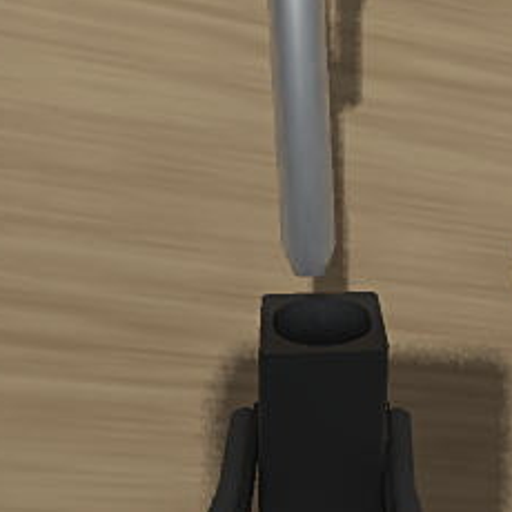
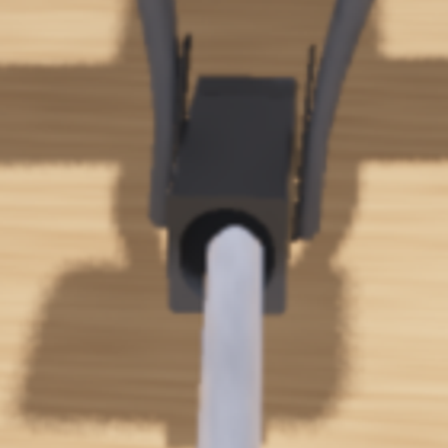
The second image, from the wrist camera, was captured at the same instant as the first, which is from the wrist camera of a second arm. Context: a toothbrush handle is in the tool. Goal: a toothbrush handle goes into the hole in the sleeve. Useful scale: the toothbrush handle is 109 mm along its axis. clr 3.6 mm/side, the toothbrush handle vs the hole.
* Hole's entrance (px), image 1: (322, 320)
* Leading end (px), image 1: (310, 270)
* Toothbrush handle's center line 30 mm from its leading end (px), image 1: (298, 53)
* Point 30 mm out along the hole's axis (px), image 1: (325, 126)
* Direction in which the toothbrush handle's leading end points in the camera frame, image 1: [0.02, 0.98, 0.20]
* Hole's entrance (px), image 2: (226, 256)
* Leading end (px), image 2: (235, 244)
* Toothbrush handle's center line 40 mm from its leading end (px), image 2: (229, 436)
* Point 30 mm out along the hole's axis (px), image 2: (208, 374)
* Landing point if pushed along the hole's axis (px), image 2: (241, 204)
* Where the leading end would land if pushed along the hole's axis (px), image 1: (309, 349)

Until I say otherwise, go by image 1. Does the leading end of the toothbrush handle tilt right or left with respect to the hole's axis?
Right

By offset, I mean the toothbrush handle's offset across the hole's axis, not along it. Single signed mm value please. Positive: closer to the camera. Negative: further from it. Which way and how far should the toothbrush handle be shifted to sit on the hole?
-9

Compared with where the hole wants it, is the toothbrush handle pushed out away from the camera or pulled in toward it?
Pulled in

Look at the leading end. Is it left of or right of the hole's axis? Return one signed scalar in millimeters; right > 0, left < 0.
-2

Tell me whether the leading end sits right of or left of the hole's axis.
Left

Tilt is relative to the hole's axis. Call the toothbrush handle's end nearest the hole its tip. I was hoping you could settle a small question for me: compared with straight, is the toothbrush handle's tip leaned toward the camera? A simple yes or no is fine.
Yes

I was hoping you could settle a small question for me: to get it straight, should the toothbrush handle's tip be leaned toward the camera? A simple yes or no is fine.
No
